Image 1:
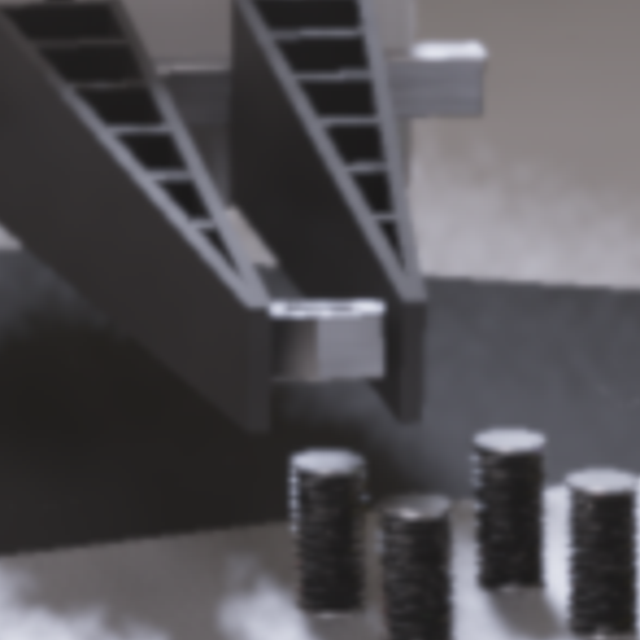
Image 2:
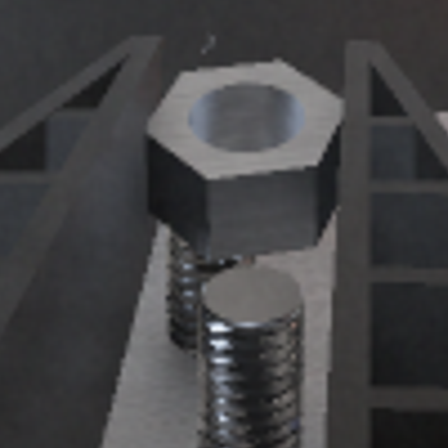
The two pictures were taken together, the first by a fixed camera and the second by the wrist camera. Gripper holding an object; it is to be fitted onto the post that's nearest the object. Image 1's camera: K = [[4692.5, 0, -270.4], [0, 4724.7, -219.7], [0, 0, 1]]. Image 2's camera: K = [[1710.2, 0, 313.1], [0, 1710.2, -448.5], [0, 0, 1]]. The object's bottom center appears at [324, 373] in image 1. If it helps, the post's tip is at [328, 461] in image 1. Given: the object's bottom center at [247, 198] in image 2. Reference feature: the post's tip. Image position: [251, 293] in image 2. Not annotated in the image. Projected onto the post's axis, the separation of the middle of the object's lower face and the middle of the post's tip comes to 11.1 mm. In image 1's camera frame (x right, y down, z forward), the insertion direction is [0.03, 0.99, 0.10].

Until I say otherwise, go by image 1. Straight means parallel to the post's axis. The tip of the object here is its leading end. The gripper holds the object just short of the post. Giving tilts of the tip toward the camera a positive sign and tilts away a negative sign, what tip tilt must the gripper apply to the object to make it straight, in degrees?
-7°
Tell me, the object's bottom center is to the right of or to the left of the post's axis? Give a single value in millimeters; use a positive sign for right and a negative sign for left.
-0.4
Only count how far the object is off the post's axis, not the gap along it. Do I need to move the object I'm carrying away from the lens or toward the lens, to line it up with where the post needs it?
I need to move it toward the lens.
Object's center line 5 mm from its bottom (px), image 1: [322, 335]
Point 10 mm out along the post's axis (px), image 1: [327, 386]
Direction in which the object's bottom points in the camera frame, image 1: [0.04, 1.00, -0.02]
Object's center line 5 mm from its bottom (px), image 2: [247, 150]
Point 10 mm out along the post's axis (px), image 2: [252, 193]
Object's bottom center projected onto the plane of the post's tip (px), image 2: [247, 311]
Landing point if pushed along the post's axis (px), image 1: [325, 456]
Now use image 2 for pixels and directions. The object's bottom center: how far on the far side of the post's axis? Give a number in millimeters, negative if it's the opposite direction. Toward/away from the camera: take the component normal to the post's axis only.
-2.7
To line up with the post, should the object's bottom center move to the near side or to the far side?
Far side
